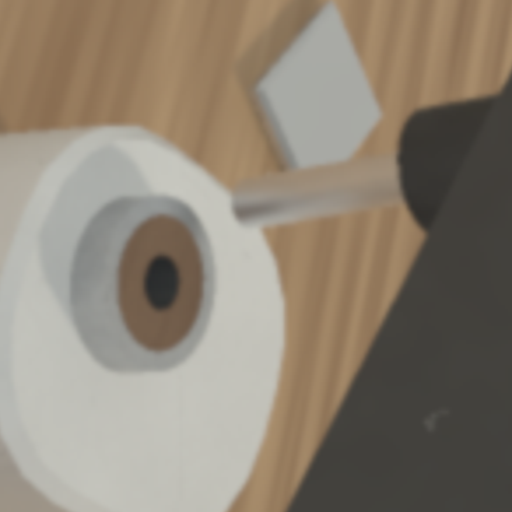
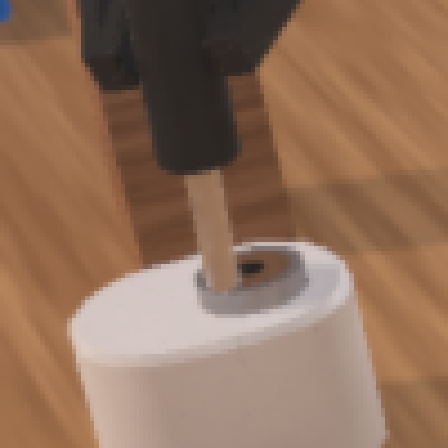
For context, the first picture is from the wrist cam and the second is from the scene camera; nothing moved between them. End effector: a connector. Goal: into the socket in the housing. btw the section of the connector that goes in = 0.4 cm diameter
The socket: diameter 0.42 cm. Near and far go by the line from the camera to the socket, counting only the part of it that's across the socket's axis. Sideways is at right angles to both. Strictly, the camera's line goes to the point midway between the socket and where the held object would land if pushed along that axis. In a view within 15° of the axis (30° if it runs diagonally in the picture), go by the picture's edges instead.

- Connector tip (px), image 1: (241, 204)
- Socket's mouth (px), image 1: (161, 282)
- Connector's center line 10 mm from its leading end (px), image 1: (345, 187)
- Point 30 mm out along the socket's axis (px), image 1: (502, 269)
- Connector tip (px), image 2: (224, 287)
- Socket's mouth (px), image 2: (248, 269)
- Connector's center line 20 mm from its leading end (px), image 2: (195, 140)
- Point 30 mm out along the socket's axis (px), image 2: (193, 44)
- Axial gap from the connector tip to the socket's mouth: 2 mm
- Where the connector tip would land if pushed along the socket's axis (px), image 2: (228, 302)
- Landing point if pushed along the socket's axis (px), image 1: (220, 206)

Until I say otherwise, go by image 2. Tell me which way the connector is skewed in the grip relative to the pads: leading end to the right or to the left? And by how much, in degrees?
9° left

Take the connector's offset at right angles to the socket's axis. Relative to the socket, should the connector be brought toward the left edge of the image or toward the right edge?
It should be brought toward the right edge.

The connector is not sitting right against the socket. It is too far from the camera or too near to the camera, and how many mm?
Too near to the camera, by 9 mm.

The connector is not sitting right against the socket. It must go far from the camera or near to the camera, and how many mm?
Far from the camera, by 9 mm.

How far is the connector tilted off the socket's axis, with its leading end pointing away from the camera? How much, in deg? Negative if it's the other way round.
+4

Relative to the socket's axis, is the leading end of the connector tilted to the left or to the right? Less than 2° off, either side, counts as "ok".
Left

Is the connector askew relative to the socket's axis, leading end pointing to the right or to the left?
Left
